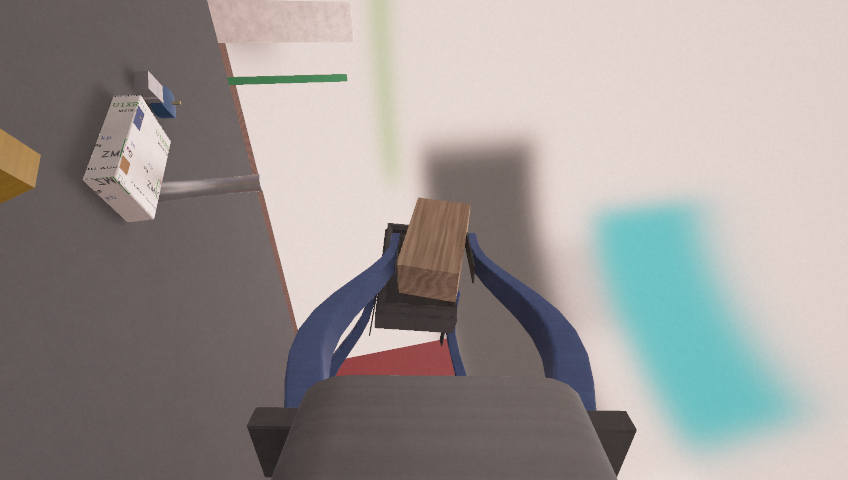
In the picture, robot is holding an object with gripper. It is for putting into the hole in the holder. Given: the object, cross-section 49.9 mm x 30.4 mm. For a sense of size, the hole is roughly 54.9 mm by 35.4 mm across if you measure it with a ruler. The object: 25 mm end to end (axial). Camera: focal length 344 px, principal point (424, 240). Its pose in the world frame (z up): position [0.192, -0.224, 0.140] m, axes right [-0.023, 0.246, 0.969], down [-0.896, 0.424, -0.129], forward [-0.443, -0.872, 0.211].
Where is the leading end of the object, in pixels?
(435, 261)
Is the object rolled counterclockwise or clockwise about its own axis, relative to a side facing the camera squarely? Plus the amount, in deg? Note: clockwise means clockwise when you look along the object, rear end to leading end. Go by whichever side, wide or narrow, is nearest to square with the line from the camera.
9.1° clockwise
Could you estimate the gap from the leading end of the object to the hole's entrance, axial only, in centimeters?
0.7
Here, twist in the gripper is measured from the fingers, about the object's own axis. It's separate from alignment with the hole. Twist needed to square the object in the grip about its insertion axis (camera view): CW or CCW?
CCW
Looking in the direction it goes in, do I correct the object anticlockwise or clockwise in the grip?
anticlockwise
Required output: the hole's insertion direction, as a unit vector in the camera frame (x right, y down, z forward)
[-0.12, 0.67, 0.74]
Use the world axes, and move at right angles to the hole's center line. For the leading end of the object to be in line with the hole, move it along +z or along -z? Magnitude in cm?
0.7 cm -z
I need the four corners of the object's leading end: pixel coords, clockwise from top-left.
(418, 227), (467, 234), (455, 302), (399, 292)
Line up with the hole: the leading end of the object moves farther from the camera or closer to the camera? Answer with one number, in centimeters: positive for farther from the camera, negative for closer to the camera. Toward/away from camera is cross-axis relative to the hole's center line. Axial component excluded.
0.2
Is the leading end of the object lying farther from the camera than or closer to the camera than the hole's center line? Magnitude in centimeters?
0.2 cm closer
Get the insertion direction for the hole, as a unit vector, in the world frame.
[-0.92, -0.39, -0.04]
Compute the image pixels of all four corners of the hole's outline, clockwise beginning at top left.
(392, 227), (447, 232), (450, 304), (385, 300)
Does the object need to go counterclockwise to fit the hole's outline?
Yes
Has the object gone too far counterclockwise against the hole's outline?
No
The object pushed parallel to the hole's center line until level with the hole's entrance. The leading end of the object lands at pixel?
(433, 269)
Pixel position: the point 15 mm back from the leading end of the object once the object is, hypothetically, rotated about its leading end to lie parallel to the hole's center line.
(439, 244)
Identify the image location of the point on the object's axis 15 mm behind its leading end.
(436, 244)
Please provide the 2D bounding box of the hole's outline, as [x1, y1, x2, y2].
[385, 227, 450, 304]
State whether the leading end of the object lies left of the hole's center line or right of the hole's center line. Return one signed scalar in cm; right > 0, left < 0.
0.9
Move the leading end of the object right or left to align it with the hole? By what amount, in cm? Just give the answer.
0.9 cm left
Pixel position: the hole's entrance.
(419, 262)
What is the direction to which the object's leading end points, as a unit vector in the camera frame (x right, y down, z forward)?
[0.01, 0.67, 0.74]
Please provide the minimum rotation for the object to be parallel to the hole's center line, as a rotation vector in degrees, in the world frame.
[3, -6, 2]
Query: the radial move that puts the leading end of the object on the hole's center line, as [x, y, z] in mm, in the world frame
[2.6, -5.3, -7.5]
